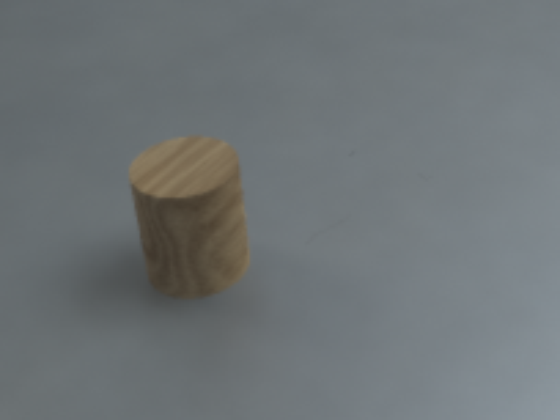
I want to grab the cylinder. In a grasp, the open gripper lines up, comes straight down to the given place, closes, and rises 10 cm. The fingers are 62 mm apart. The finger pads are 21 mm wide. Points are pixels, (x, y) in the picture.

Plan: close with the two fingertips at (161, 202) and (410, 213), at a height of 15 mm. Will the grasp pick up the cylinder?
No.
